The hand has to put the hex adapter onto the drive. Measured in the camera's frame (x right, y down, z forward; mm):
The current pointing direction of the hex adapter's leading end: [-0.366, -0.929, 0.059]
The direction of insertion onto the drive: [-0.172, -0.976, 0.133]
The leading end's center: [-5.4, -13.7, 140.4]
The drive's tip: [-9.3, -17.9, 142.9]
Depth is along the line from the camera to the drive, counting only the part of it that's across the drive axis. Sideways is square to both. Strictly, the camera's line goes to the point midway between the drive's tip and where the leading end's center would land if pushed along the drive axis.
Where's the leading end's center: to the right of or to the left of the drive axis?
Right
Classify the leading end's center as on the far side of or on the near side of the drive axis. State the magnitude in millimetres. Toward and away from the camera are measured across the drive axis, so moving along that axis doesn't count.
Near side, 1.9 mm
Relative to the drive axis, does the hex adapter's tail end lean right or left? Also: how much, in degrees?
Right, 12 degrees
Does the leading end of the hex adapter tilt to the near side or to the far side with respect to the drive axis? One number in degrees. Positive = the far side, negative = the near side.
-4
